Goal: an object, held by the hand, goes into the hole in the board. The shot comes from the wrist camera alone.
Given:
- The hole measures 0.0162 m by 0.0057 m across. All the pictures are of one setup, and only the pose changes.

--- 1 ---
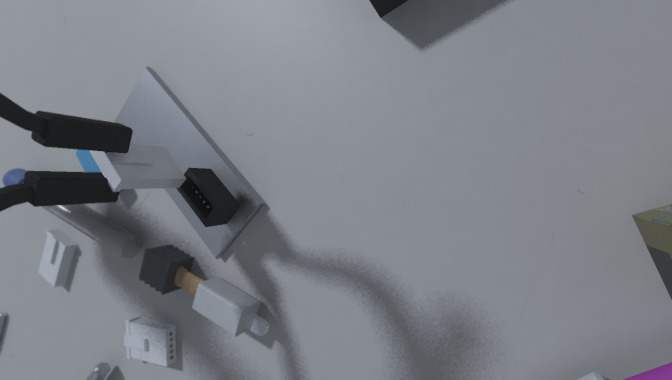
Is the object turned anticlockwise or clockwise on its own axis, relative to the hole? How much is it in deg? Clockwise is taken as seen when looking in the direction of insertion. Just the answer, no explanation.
6 degrees clockwise
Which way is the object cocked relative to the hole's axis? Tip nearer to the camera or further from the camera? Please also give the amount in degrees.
0 degrees
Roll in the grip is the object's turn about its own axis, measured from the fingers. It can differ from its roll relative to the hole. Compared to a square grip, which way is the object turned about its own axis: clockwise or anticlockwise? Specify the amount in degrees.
30 degrees clockwise
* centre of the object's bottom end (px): [173, 167]
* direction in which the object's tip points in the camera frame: [0.40, -0.02, 0.92]

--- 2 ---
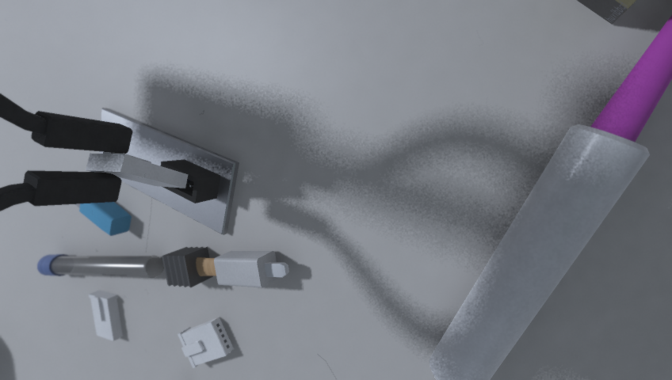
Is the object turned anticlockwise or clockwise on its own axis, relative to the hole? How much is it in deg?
17 degrees anticlockwise
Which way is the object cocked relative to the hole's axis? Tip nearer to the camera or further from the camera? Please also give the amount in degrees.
4 degrees further
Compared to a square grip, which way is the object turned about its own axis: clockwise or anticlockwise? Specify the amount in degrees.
17 degrees anticlockwise
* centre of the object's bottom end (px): [172, 180]
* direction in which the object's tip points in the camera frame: [0.40, 0.20, 0.89]

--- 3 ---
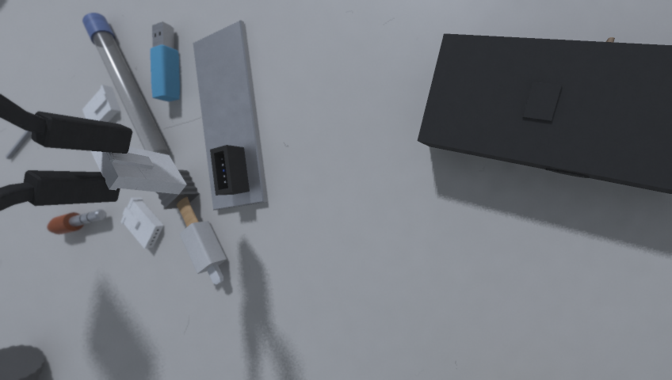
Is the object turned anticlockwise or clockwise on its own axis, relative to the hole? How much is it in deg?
36 degrees anticlockwise
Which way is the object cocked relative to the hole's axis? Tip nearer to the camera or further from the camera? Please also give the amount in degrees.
1 degree nearer
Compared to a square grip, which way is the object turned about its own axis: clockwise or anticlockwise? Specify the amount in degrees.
26 degrees clockwise
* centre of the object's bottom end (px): [174, 174]
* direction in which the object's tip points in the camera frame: [0.45, 0.10, 0.89]

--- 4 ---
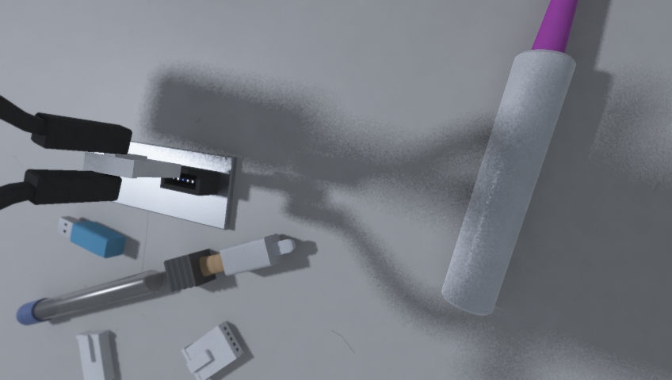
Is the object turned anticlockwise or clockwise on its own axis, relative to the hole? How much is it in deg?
0 degrees
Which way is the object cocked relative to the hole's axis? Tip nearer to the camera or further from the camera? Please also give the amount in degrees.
11 degrees further
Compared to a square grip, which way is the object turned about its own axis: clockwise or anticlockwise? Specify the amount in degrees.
10 degrees anticlockwise
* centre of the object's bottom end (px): [162, 167]
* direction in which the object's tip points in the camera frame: [0.16, -0.03, 0.99]

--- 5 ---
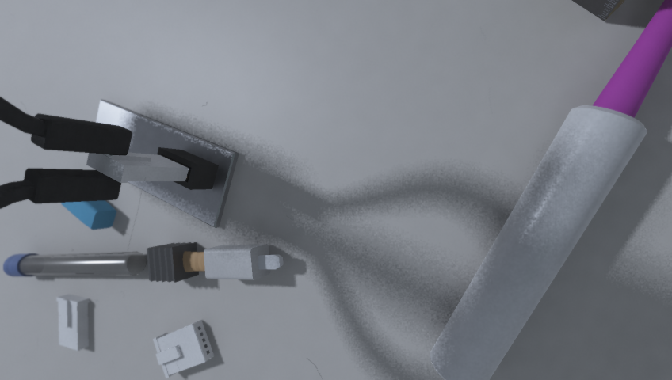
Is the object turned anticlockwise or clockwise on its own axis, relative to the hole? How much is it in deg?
0 degrees
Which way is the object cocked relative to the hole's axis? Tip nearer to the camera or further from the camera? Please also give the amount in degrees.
0 degrees
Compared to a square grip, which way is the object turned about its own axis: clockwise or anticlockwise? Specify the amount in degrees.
0 degrees
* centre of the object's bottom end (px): [172, 167]
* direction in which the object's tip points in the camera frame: [0.40, -0.02, 0.92]

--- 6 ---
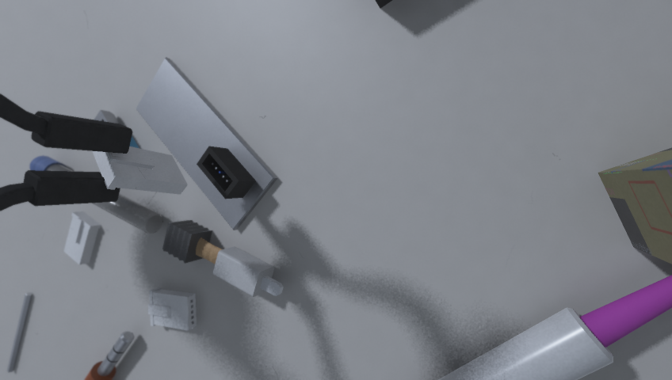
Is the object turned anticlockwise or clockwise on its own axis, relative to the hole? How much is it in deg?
2 degrees clockwise
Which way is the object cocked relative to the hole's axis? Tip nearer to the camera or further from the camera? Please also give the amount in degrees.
7 degrees nearer
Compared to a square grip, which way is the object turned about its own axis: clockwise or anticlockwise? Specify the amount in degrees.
26 degrees clockwise
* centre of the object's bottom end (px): [176, 174]
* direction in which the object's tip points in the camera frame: [0.51, 0.11, 0.86]

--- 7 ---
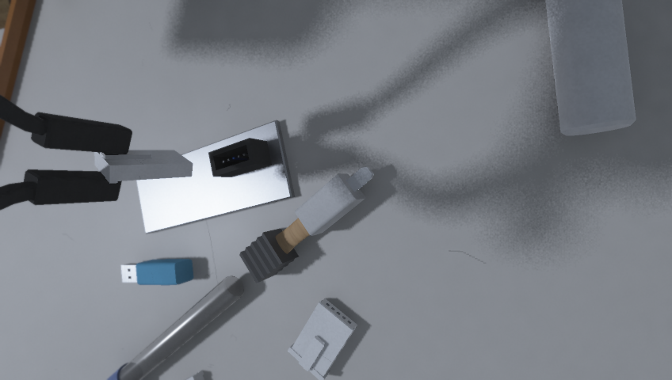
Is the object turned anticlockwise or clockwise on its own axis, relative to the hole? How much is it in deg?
33 degrees clockwise
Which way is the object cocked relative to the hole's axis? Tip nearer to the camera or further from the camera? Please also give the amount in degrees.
19 degrees nearer
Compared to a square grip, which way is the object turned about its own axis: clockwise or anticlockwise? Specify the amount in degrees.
2 degrees clockwise
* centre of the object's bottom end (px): [183, 162]
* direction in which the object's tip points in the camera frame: [0.68, -0.09, 0.72]

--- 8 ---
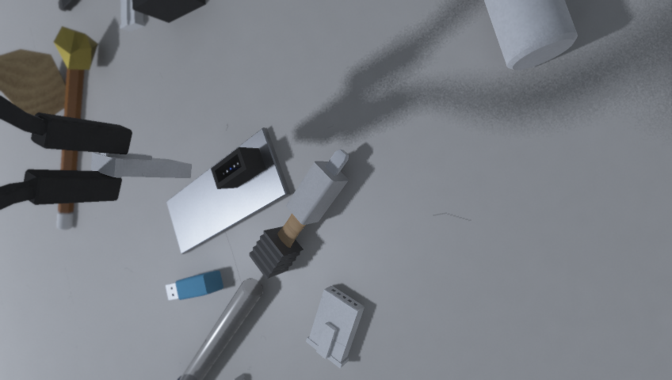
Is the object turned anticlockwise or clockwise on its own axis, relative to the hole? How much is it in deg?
33 degrees clockwise
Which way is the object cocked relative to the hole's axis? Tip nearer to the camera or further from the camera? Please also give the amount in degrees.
2 degrees nearer
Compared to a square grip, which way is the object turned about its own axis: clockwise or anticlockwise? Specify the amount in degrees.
10 degrees anticlockwise
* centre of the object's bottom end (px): [179, 168]
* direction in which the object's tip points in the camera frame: [0.58, 0.00, 0.82]
